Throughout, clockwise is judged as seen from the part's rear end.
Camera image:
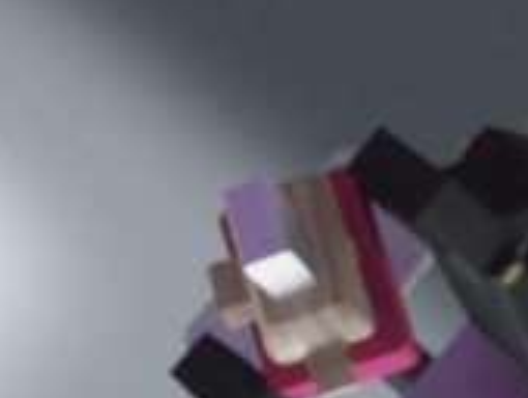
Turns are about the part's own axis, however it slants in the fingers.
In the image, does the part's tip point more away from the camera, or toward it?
toward
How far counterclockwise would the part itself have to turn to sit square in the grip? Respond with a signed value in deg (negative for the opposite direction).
-30.8
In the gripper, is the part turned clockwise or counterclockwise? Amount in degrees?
counterclockwise, 30.8°
